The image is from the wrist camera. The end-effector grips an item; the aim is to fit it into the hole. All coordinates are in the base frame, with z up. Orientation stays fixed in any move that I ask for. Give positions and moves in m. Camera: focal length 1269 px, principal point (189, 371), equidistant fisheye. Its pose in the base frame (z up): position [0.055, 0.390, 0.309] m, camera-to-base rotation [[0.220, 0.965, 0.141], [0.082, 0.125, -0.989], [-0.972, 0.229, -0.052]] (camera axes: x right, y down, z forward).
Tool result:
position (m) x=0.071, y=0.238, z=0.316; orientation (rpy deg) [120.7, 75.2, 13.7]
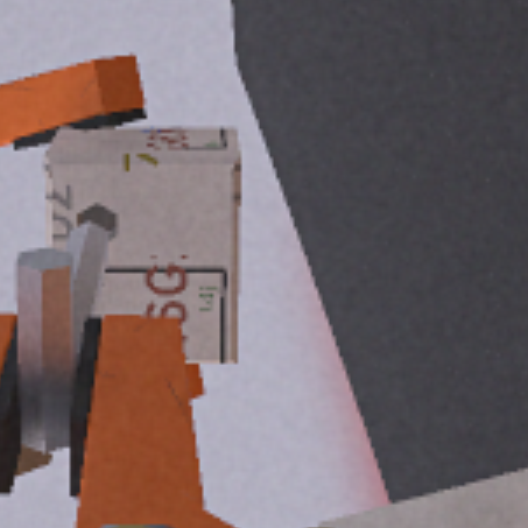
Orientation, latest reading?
[120.7, 75.2, 13.7]
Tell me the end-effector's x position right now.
0.071
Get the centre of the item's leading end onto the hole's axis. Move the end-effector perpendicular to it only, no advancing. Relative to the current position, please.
x=0.001, y=0.000, z=0.000
